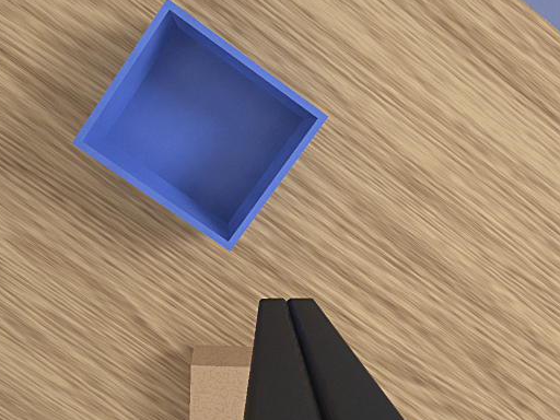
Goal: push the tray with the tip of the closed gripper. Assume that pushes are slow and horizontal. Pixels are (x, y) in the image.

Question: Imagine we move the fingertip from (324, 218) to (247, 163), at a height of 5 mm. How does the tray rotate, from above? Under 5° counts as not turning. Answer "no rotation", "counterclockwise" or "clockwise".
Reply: no rotation
